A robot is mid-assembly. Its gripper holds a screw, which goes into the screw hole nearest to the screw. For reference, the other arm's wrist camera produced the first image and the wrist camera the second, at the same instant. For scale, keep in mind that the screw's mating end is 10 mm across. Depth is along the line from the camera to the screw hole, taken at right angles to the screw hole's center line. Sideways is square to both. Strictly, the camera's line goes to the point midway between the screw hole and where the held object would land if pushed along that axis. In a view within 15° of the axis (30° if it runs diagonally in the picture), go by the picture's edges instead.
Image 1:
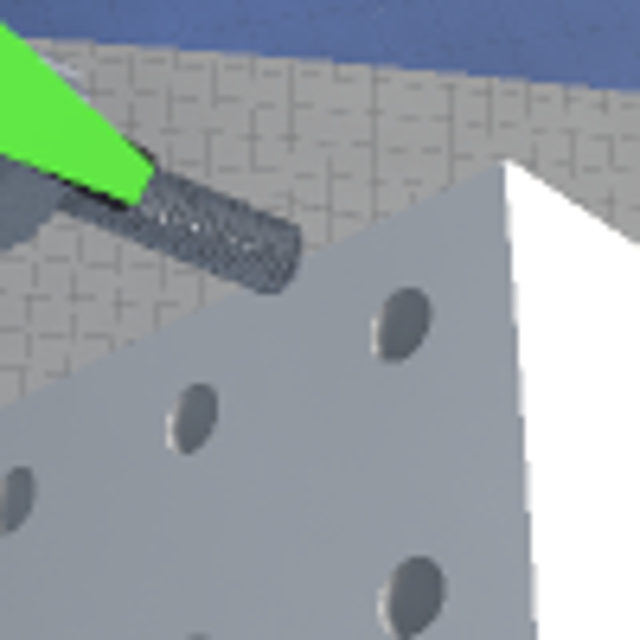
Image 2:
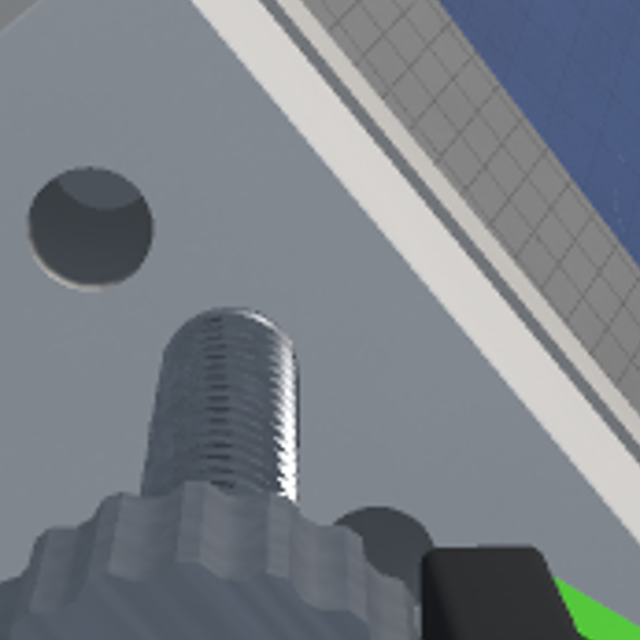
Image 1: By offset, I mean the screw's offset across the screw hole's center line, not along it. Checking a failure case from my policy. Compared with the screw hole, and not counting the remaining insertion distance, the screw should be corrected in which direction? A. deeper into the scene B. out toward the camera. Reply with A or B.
A
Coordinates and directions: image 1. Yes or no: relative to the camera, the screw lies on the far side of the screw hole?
No
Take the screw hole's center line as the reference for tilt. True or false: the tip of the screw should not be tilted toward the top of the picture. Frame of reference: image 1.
True
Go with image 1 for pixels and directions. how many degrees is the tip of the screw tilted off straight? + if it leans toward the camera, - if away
+3°
